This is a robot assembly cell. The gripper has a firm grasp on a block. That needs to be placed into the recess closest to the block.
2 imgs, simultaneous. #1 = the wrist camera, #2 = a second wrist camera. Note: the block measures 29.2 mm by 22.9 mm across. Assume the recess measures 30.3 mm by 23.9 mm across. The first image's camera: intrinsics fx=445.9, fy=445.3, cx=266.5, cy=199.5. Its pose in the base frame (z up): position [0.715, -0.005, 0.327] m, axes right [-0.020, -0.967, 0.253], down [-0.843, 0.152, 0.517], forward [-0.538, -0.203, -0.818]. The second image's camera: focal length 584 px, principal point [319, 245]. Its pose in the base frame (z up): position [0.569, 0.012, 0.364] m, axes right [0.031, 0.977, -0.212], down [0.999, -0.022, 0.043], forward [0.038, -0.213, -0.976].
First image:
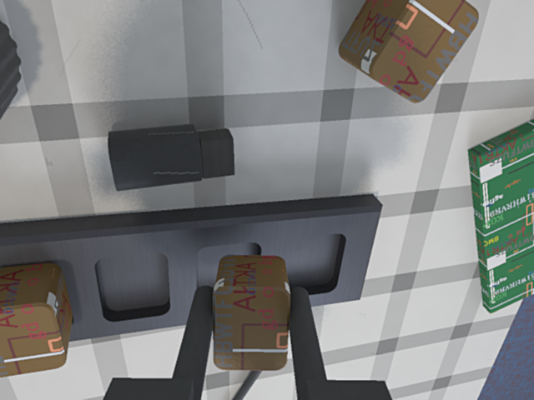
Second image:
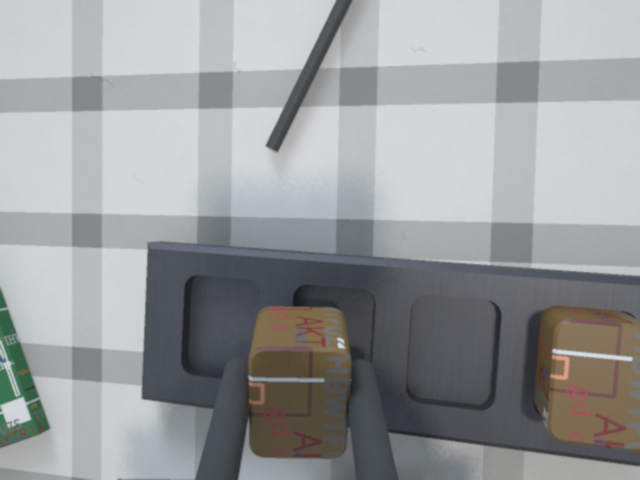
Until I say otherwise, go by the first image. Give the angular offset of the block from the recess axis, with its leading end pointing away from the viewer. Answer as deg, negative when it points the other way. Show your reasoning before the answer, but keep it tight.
Leading end at [251, 292]
20 mm back along its center line: [251, 324]
If it were straight, that would be at [266, 336]
The difference has a component of 12.7 px toward the viewer
At about 2.15 px/mm, that's 12.7 / 2.15 = 5.9 mm
Its tail end leans asin(5.9 / 20) = 17° that way, so its leading end points away from the viewer
So: 17

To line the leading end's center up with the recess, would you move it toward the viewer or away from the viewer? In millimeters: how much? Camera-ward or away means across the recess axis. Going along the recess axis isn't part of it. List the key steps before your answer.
The first image: leading end at [251, 292], recess at [228, 277]
The second image: leading end at [300, 356], recess at [331, 339]
Let g be the gap along the axis, d the offset away from the first image's camera, and s the offset to the right in the first image
s ≈ 6.3 mm
In the first image it looks 7.4 mm out along the axis: 0.68 g + 0.74 d - 0.02 s = 7.4
In the second image it looks 9.0 mm out along the axis: 0.28 g - 0.56 d + 0.78 s = 9.0
Solving: g = 12.3 mm, d = -1.1 mm
So: Away, 1.1 mm

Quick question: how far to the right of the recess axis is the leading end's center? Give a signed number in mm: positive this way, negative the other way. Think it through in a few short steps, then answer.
Leading end at [251, 292], recess at [228, 277]
Gap along the axis ≈ 12.3 mm
Pushed straight in, it lands at [244, 269]
Its miss has a component of 17.1 px to the right
Scale that way ≈ 2.7 px/mm
Offset = 17.1 / 2.7 = 6.3 mm
So: 6.3

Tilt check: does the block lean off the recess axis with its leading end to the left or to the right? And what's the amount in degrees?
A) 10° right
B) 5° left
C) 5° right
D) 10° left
A
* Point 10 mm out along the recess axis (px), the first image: [233, 295]
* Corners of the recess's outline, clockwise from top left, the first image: [195, 247], [262, 241], [257, 302], [196, 310]
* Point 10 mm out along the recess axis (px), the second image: [324, 347]
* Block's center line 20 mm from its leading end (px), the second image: [299, 397]
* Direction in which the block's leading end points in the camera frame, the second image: [-0.02, -0.30, 0.95]
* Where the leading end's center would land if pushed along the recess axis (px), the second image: [310, 346]
